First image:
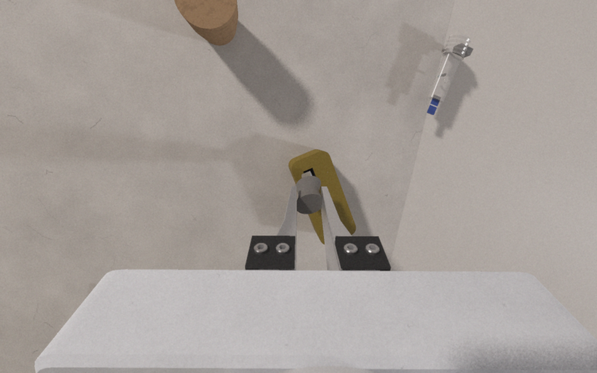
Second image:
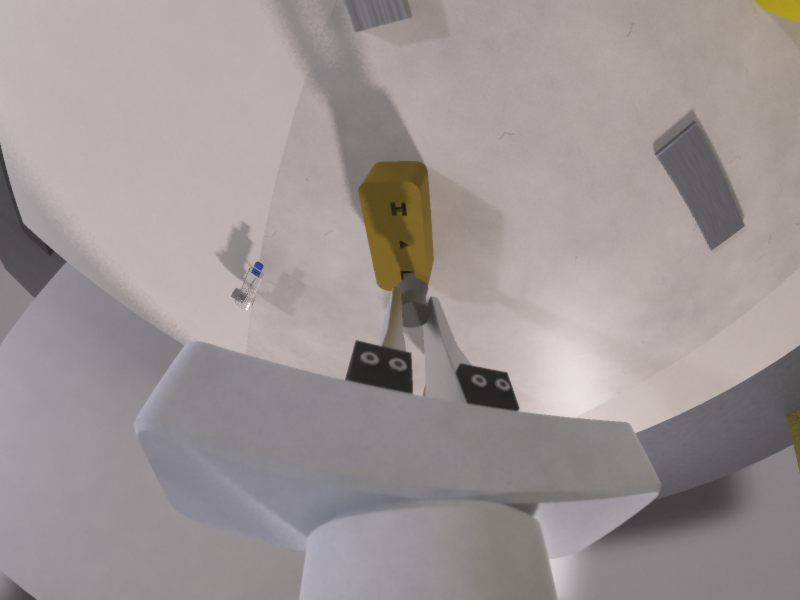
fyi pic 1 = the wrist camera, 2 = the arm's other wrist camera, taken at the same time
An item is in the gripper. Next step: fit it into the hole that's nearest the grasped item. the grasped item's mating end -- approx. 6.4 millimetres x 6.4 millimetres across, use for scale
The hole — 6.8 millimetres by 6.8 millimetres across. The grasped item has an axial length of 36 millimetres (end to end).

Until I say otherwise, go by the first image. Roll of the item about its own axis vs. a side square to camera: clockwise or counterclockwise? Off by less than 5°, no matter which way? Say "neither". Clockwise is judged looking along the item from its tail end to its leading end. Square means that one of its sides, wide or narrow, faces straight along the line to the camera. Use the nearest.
Counterclockwise

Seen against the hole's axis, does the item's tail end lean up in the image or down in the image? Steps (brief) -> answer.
Leading end at (307, 176)
30 mm back along its center line: (309, 198)
If it were straight, that would be at (315, 183)
The difference has a component of 15.3 px down in the image
At about 1.61 px/mm, that's 15.3 / 1.61 = 9.5 mm
Its tail end leans asin(9.5 / 30) = 18° that way, so its leading end points up in the image
Final answer: Down

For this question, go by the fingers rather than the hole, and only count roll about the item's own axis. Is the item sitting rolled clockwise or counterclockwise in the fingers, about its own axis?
Counterclockwise

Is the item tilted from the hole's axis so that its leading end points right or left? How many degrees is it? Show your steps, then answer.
Leading end at (307, 176)
30 mm back along its center line: (309, 198)
If it were straight, that would be at (315, 183)
The difference has a component of 6.2 px left
At about 1.62 px/mm, that's 6.2 / 1.62 = 3.8 mm
Its tail end leans asin(3.8 / 30) = 7° that way, so its leading end points right
Final answer: Right, 7°

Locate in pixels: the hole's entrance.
(309, 174)

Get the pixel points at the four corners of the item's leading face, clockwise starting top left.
(301, 174), (309, 170), (313, 178), (305, 181)

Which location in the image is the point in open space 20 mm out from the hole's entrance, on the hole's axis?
(315, 178)

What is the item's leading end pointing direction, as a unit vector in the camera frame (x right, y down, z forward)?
[0.00, -0.50, 0.87]

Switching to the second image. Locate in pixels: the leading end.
(410, 277)

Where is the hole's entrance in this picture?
(407, 276)

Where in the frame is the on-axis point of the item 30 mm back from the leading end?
(412, 307)

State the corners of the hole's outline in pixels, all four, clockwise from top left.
(400, 271), (412, 271), (413, 281), (401, 280)

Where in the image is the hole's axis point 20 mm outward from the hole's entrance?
(399, 302)

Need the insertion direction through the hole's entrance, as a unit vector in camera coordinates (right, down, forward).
[0.22, -0.70, 0.68]

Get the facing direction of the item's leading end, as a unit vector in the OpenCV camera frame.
[0.00, -0.50, 0.87]

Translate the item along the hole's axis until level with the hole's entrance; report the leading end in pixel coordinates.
(410, 275)

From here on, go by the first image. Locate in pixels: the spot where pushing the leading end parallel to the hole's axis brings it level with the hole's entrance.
(307, 175)
